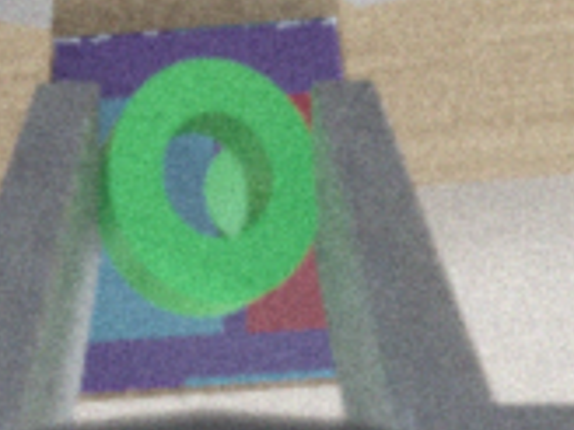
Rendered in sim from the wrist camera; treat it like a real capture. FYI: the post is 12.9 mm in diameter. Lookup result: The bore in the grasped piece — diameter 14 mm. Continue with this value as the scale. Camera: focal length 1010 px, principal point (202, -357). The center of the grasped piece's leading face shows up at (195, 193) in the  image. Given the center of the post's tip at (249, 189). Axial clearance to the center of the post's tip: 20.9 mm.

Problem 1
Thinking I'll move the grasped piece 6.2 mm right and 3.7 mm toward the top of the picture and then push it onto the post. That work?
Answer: Not yet. Tilt the grasped piece's rear end 20.5 degrees left and 4.0 degrees toward the bottom of the picture, pivoting on its leading end. Then make that move, and guide it straight on.

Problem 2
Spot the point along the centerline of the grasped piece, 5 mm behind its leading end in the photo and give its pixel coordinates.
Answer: (206, 182)

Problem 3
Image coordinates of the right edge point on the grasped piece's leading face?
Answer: (293, 201)

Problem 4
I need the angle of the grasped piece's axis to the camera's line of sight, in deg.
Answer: 20.6 degrees

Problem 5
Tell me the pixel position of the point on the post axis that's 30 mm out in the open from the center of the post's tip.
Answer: (240, 145)

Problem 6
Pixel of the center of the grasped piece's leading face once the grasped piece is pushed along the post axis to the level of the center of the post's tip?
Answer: (206, 219)

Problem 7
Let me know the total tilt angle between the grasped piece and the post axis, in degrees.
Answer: 20.9 degrees
